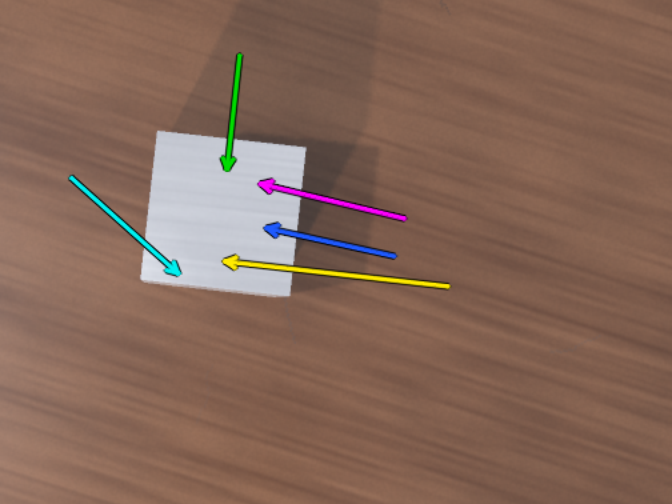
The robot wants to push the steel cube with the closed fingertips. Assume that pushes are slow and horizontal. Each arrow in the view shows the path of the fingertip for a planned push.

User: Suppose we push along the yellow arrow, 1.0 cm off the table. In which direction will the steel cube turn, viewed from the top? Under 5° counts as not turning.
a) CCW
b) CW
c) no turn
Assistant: b
